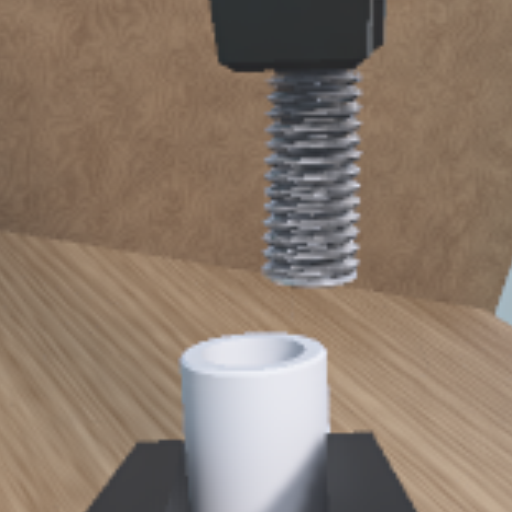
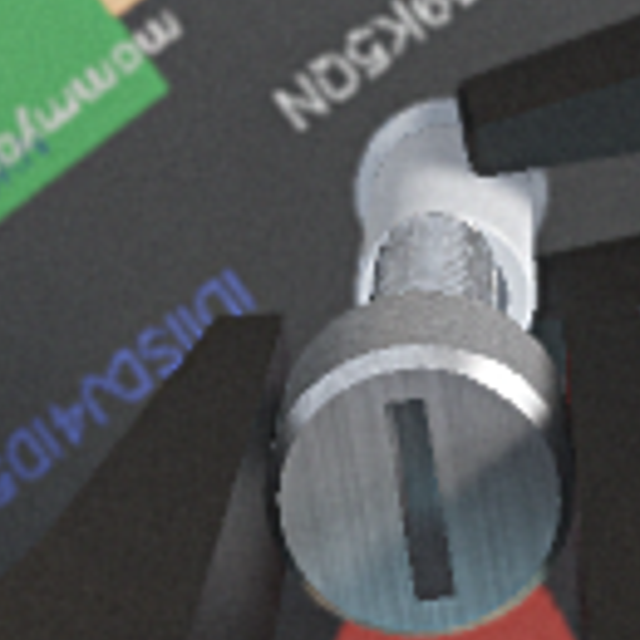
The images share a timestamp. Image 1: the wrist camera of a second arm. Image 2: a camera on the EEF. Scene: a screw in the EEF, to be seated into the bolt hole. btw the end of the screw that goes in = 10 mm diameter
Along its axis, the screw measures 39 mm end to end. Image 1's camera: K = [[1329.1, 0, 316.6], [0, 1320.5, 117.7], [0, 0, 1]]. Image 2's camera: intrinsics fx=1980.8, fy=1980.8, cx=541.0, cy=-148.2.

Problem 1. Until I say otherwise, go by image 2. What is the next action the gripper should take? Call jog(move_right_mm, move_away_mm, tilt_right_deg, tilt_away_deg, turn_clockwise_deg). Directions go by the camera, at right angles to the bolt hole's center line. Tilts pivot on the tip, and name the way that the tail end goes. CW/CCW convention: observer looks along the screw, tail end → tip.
jog(0.9, 6.2, 0, 4, 0)
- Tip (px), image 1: (310, 277)
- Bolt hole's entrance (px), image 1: (253, 351)
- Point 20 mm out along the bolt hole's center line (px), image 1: (243, 160)
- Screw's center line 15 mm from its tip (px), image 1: (313, 132)
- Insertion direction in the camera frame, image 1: [0.04, 0.99, 0.10]
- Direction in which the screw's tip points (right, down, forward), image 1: [-0.02, 0.99, 0.12]
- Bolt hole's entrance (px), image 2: (445, 298)
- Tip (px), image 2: (435, 268)
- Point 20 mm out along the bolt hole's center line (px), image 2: (437, 416)
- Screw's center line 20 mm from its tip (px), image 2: (428, 371)
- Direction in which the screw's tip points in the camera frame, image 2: [-0.03, -0.15, 0.99]
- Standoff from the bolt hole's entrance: 7.7 mm
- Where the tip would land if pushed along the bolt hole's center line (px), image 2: (438, 229)
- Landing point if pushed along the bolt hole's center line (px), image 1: (313, 349)
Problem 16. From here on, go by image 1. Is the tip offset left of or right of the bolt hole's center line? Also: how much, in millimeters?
6.2 mm right
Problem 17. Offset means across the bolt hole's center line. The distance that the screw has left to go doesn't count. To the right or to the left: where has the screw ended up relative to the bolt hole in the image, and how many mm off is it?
To the right, 6.2 mm
